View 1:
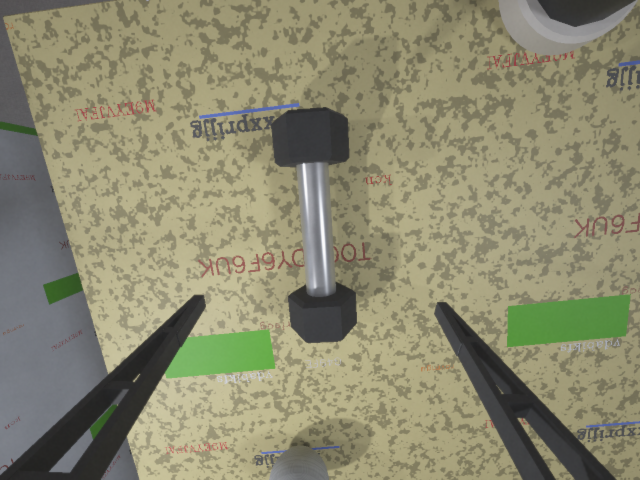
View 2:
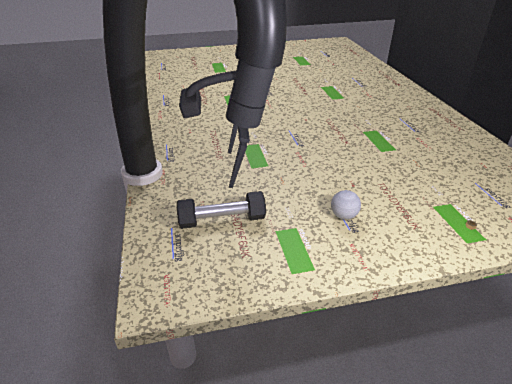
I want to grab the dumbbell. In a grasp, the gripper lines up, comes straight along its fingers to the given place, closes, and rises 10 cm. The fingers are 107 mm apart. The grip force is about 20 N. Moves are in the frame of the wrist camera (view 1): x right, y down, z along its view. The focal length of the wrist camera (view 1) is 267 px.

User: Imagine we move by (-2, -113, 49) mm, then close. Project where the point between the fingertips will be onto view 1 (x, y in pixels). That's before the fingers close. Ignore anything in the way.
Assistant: (316, 110)

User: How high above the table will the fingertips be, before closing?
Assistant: 45 mm

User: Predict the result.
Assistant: It slips out of the fingers as they lift.
